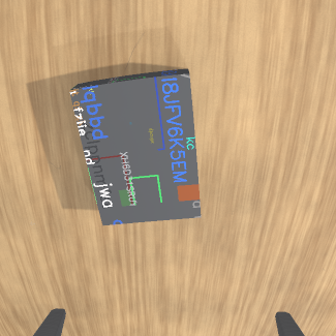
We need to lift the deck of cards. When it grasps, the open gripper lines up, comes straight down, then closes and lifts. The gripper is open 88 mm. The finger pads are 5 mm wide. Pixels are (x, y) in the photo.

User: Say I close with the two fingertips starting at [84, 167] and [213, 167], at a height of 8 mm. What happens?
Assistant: It's held firmly, and lifts cleanly.
